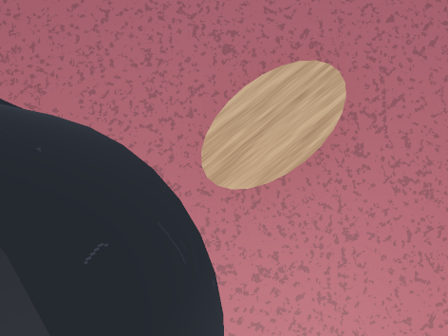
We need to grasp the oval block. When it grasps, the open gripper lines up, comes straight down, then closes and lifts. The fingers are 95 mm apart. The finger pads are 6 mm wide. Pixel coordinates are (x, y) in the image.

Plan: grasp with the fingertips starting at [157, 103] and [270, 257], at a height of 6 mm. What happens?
It slips out as the fingers close.
